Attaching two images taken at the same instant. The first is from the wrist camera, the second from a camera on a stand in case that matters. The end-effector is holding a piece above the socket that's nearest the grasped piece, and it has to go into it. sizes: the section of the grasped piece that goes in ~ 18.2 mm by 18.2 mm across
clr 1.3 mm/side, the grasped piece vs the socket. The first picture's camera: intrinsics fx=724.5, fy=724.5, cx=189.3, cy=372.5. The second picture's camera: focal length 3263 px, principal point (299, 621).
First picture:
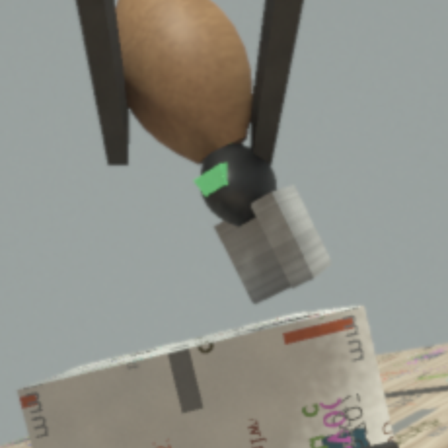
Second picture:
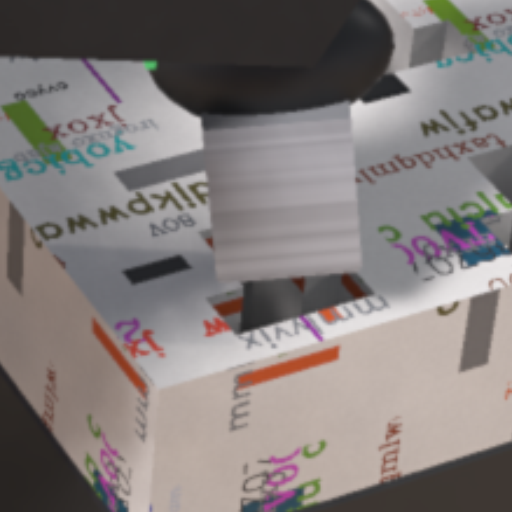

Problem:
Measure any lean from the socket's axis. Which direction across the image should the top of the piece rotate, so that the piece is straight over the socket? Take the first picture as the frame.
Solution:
Right
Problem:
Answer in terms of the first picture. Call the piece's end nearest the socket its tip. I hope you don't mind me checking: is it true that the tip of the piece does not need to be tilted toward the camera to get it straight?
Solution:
No
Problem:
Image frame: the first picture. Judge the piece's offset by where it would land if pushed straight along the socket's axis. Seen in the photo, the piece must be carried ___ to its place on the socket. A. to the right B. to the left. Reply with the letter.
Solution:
B
